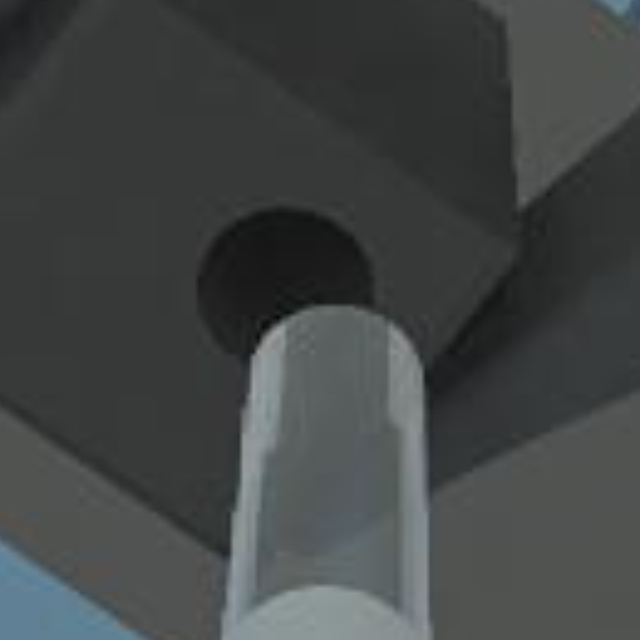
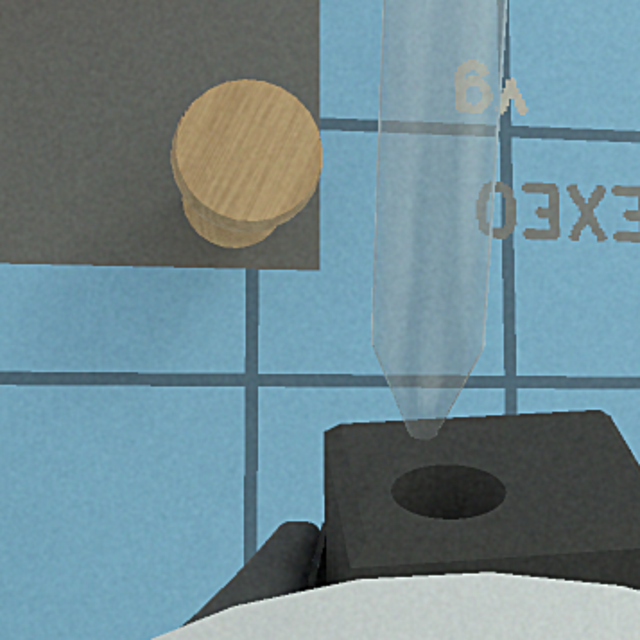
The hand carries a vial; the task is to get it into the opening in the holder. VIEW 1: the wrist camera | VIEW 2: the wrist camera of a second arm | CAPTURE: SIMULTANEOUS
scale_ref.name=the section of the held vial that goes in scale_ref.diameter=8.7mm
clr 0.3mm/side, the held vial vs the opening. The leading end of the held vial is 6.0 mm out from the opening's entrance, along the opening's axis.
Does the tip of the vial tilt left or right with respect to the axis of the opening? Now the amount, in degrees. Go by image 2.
2 deg left

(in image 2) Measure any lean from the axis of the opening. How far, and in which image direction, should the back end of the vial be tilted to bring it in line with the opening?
2° to the left

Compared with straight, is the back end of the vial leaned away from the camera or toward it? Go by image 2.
Toward the camera

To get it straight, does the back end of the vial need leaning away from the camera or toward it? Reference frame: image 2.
Away from the camera

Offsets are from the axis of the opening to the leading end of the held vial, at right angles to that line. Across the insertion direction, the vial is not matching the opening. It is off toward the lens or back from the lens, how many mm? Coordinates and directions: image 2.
Toward the lens, 1.9 mm.

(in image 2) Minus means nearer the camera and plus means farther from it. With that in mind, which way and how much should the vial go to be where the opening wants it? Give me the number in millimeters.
+1.9 mm
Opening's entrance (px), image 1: (285, 291)
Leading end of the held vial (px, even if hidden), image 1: (337, 338)
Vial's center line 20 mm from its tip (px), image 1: (332, 475)
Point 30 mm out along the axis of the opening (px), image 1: (265, 528)
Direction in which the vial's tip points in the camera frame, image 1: [0.04, -0.31, 0.95]
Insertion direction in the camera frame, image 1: [0.05, -0.36, 0.93]
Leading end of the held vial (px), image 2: (423, 432)
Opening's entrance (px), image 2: (448, 491)
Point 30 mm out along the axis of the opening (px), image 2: (455, 126)
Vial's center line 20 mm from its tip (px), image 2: (435, 189)
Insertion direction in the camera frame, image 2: [-0.02, 0.94, 0.35]
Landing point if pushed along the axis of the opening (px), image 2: (422, 501)
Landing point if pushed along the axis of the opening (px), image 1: (340, 295)

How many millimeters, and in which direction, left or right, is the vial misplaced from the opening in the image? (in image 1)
2.8 mm, right

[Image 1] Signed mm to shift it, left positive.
2.8 mm
